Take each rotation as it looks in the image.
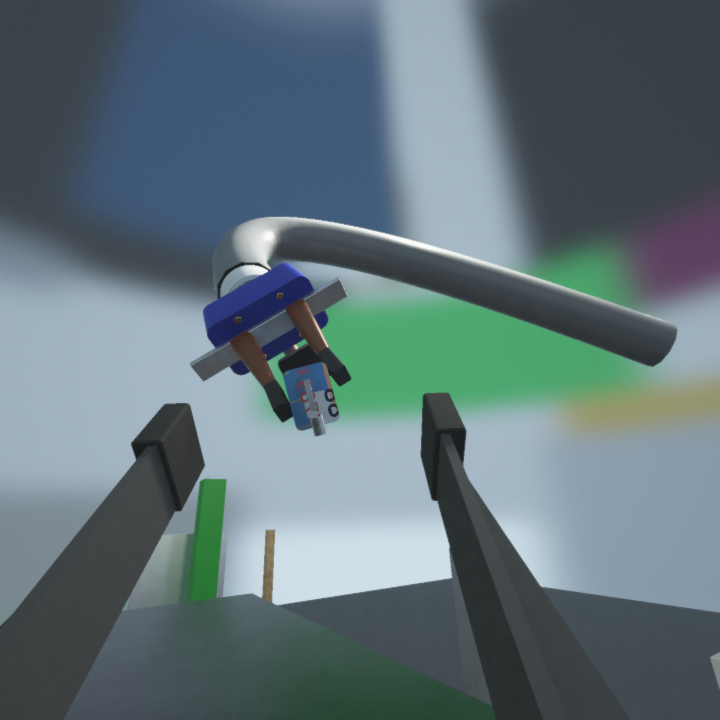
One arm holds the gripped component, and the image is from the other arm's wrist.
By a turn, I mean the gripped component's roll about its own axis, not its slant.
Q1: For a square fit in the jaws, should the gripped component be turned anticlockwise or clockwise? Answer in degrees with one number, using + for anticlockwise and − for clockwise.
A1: 17
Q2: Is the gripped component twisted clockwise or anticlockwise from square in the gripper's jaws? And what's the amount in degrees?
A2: 17° clockwise
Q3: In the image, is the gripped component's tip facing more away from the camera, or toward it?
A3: toward
